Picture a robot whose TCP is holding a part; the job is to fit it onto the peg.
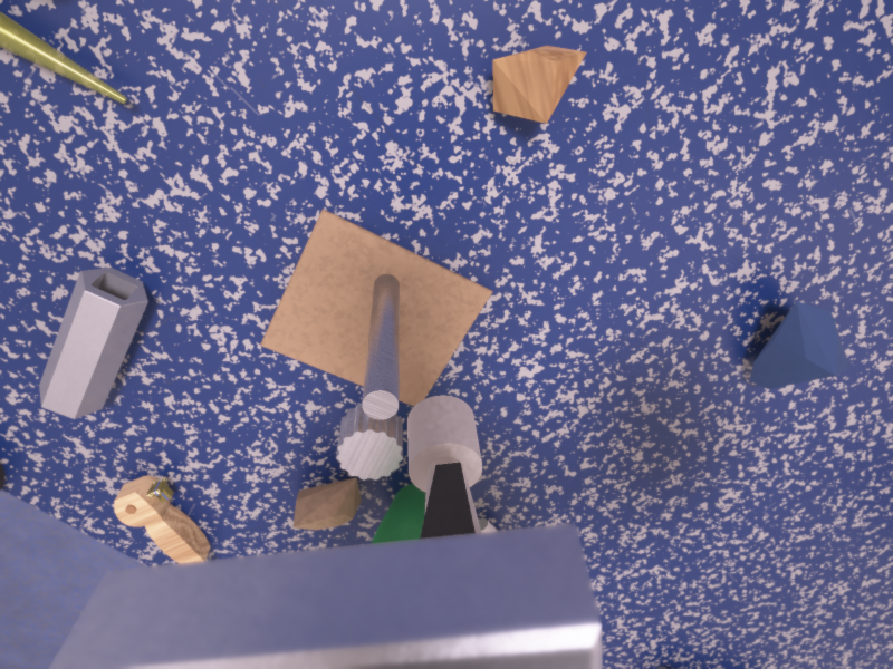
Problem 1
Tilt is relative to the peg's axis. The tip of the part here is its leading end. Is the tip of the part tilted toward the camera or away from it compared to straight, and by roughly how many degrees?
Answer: Toward the camera, 4°
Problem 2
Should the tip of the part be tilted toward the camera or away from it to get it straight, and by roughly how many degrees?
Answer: Away from the camera, 4°
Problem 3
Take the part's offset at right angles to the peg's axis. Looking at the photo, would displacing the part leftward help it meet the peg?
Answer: Yes
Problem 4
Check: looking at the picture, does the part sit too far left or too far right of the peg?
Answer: Too far right
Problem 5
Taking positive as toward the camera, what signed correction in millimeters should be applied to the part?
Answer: -2 mm
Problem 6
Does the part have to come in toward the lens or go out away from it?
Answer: out
